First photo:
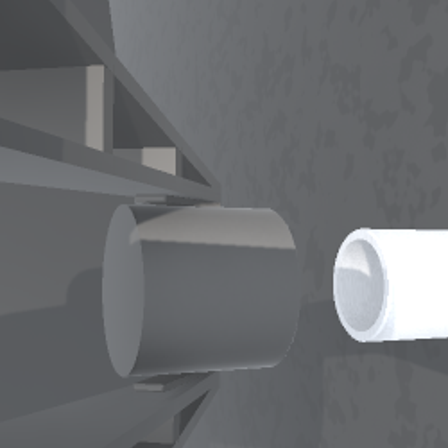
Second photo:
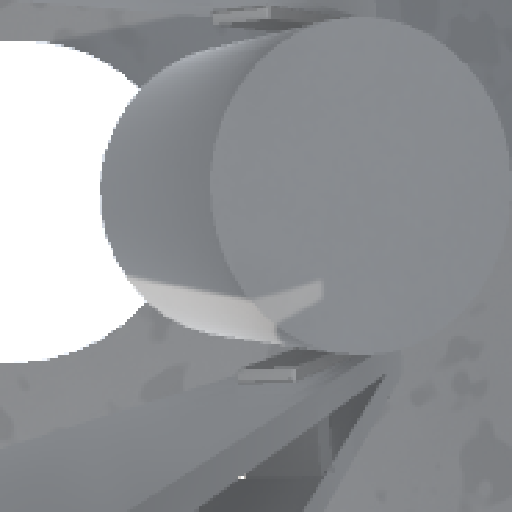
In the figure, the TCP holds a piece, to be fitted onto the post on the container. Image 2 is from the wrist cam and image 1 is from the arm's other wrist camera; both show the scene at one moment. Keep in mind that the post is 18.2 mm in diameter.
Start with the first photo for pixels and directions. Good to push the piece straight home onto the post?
Not yet. Shift the piece 0.6 mm away from the camera. Then slide it straight on.
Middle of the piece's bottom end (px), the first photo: [266, 287]
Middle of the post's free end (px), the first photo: [359, 285]
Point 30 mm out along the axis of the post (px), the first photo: [179, 288]
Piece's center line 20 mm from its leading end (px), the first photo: [135, 289]
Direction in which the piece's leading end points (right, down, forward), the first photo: [0.89, 0.01, 0.45]
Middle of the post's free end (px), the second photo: [173, 193]
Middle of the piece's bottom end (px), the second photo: [242, 190]
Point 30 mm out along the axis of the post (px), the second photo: [323, 186]
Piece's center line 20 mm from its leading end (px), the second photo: [357, 184]
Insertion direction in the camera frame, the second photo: [-0.58, 0.08, 0.81]
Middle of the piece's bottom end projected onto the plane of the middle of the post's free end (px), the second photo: [167, 193]
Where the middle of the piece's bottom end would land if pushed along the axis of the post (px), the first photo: [361, 285]
